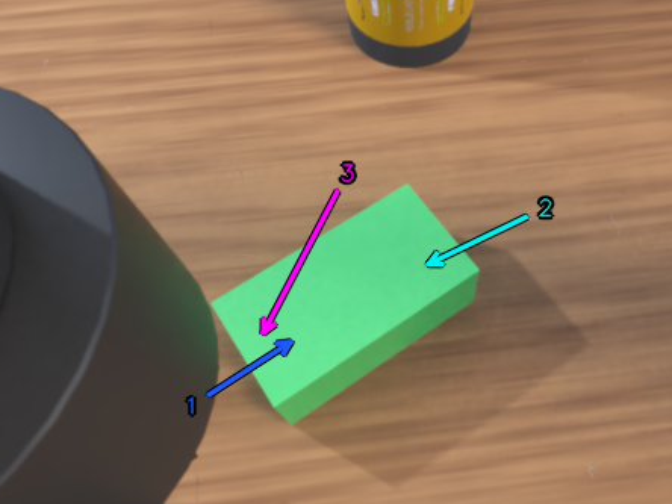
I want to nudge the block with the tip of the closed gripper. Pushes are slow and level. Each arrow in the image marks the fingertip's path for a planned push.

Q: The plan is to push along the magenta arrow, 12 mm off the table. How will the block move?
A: It slides, and turns counterclockwise by about 20° (seen from above).
